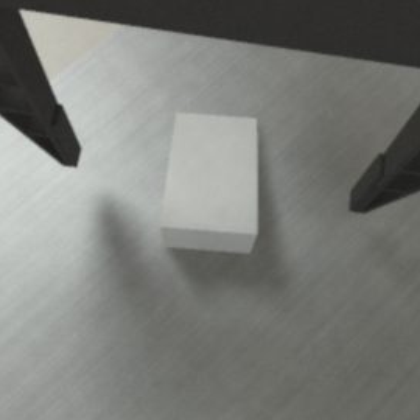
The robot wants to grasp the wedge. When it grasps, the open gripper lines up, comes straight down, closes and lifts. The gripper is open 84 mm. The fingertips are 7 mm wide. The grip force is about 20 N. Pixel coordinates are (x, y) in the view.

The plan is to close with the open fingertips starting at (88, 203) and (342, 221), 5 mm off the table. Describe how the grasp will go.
It's held firmly, and lifts cleanly.
